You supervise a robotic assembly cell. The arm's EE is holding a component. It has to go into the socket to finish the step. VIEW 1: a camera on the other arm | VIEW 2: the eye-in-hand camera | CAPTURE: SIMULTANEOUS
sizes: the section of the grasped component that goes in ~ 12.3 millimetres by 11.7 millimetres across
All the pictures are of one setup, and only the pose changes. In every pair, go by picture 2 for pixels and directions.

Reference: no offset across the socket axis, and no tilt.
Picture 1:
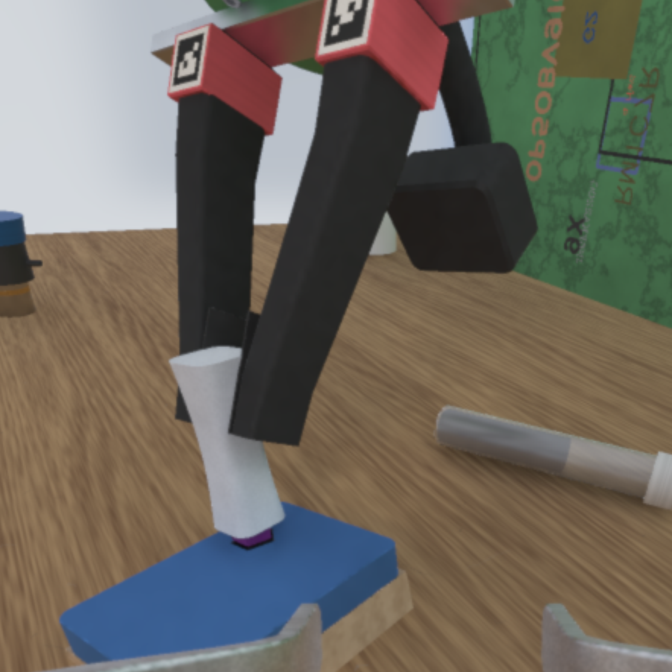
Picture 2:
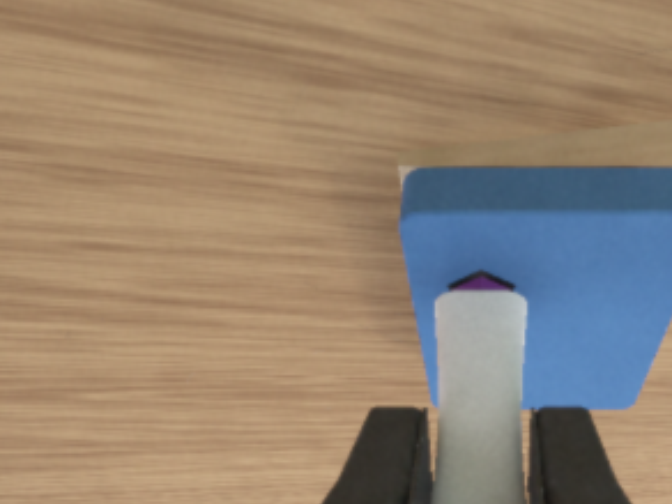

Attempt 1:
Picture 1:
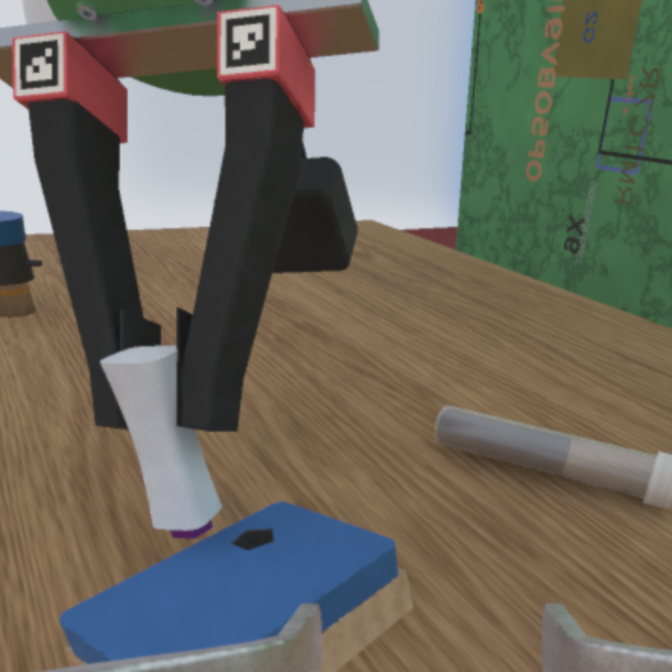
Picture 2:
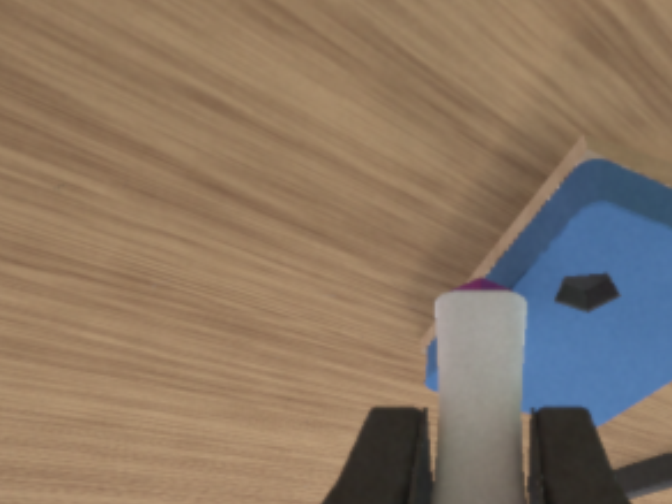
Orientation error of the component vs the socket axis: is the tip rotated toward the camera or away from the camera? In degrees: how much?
Toward, 0.3 degrees

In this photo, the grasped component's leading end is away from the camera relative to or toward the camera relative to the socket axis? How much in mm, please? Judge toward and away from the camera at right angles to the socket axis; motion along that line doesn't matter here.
Toward, 2.5 mm

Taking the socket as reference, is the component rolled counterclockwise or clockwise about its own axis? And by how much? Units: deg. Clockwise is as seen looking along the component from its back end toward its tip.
Counterclockwise, 27.2 degrees

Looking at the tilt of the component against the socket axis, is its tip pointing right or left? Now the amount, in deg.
Left, 0.6 degrees

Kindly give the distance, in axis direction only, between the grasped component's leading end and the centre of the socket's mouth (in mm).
1.6 mm

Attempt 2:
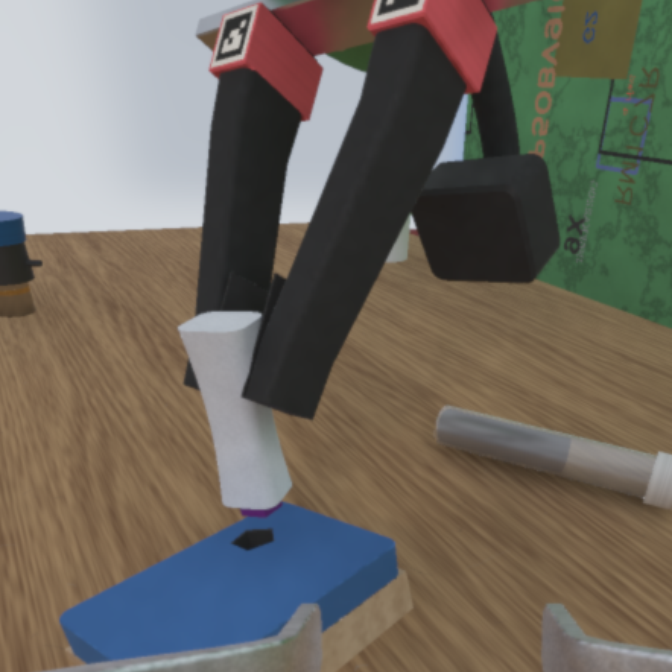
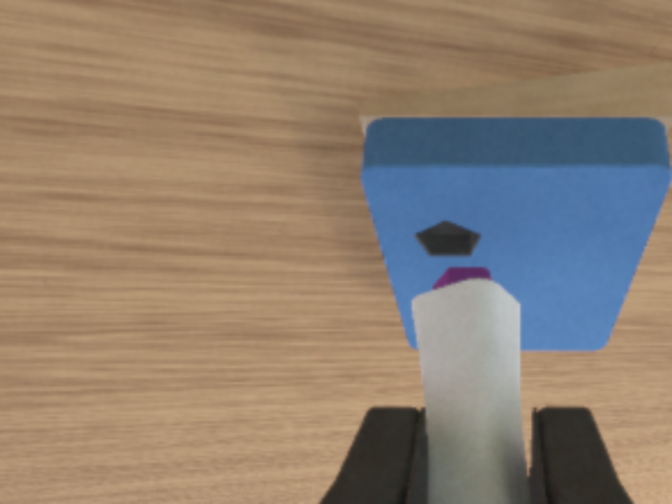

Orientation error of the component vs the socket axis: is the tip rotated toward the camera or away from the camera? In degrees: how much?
Toward, 1.9 degrees

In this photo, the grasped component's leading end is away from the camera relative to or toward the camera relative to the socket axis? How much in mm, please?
Toward, 2.7 mm

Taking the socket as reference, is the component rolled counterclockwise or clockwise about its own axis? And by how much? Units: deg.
Counterclockwise, 26.4 degrees

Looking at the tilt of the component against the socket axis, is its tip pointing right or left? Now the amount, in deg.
Left, 4.6 degrees

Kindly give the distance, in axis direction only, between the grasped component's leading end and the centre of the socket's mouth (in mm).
10.5 mm

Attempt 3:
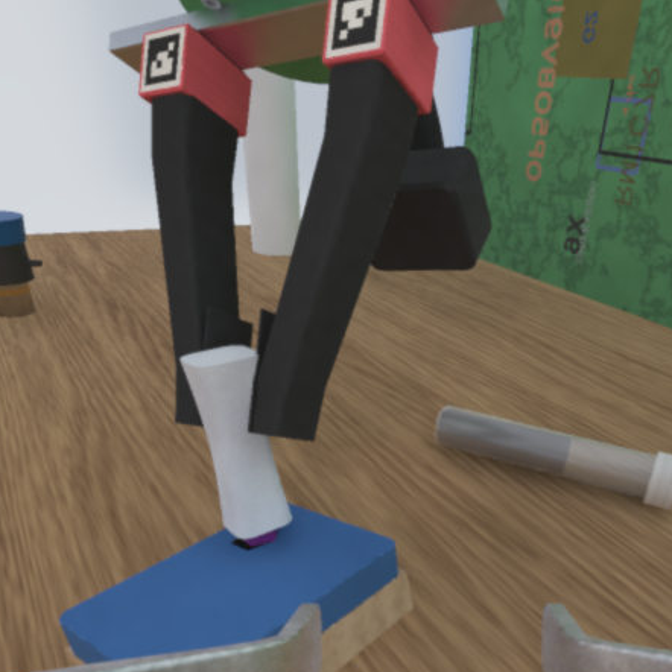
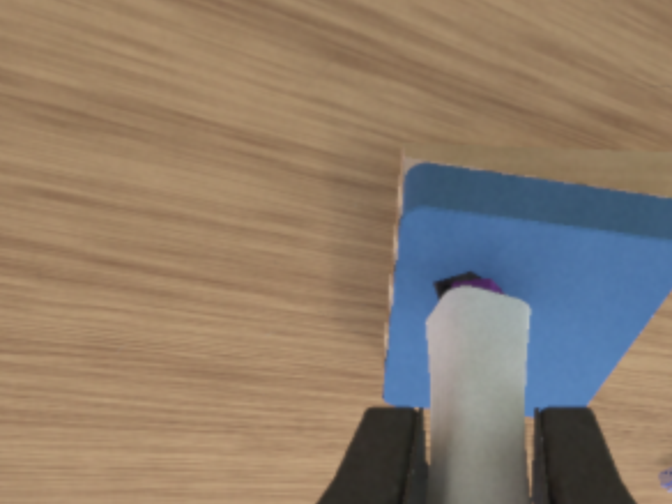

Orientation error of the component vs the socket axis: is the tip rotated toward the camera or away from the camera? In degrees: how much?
Toward, 0.3 degrees

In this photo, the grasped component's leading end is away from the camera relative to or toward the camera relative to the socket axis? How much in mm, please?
Toward, 0.8 mm

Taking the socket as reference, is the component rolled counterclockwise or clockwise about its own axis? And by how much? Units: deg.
Clockwise, 14.1 degrees

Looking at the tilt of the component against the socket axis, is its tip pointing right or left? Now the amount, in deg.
Left, 0.6 degrees

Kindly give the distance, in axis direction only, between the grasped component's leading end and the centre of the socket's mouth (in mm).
1.0 mm
